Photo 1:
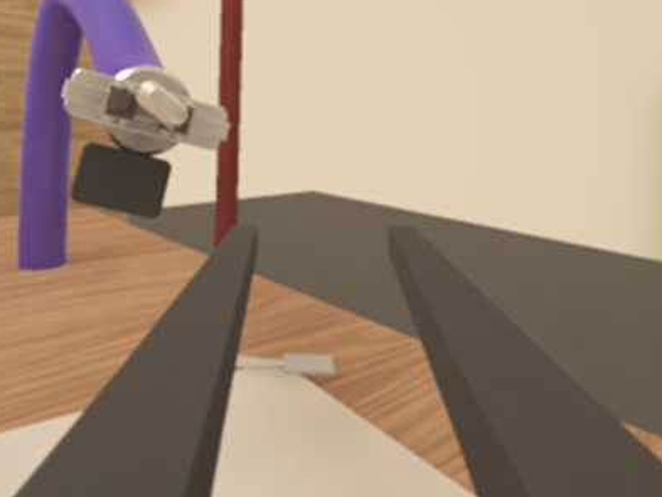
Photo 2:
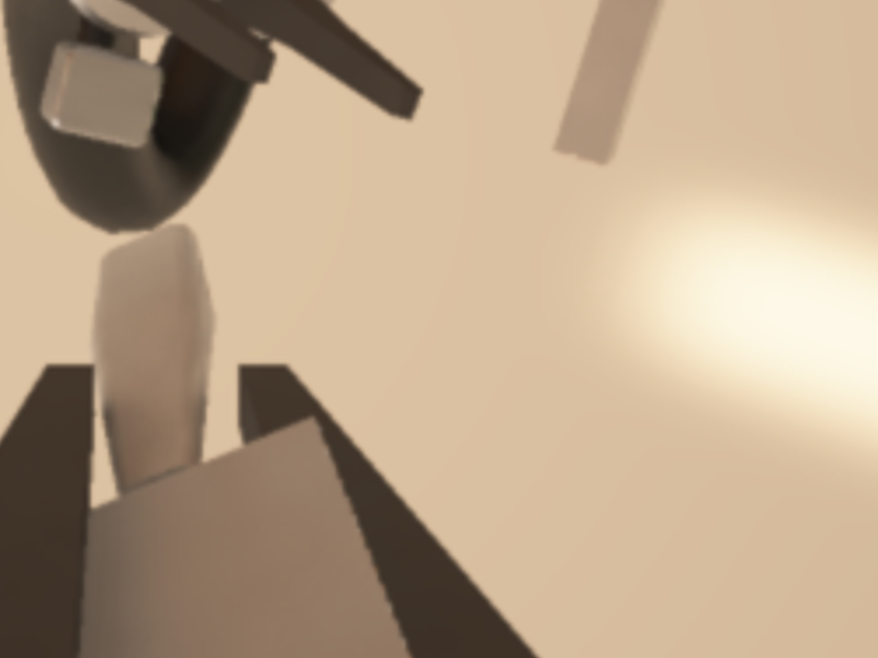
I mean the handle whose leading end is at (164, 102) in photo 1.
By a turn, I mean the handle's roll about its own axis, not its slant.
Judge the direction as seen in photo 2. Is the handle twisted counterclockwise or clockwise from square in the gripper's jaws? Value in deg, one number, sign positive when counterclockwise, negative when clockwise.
24
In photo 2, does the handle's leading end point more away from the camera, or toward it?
away
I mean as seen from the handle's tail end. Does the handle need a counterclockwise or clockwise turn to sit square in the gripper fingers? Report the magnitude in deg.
clockwise, 24°
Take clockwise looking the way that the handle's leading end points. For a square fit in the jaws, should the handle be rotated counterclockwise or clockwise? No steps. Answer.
clockwise
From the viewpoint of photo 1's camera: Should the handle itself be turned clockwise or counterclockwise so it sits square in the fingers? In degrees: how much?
counterclockwise, 24°
